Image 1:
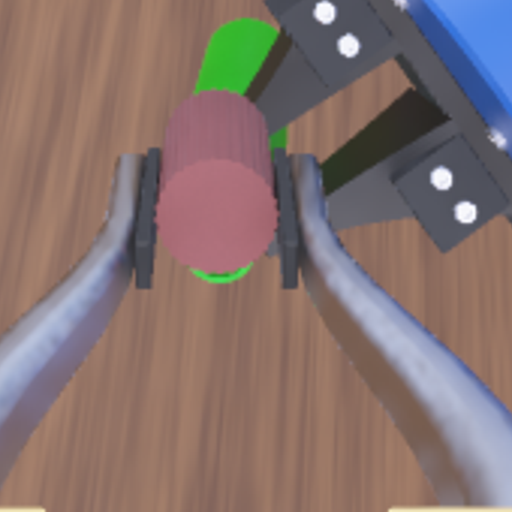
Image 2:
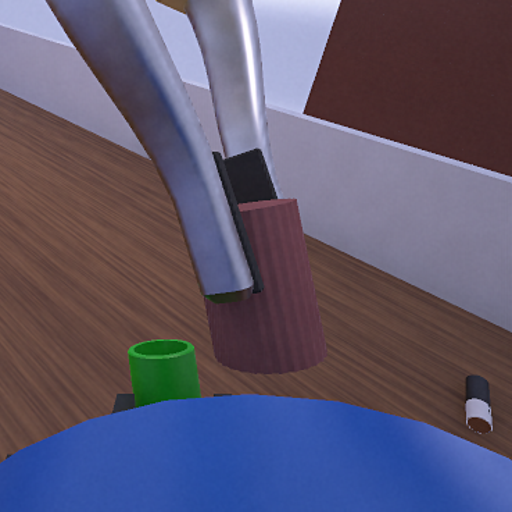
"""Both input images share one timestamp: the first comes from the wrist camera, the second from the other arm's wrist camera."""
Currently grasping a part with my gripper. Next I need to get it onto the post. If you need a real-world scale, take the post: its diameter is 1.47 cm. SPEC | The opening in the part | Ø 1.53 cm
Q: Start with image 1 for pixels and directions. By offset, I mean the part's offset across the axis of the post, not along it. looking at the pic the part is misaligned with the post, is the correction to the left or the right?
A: to the right
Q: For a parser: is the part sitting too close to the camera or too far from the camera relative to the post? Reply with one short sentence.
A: It is too close to the camera.
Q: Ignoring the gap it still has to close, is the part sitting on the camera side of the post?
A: Yes
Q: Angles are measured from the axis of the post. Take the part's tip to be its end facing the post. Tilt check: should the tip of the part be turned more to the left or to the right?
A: right
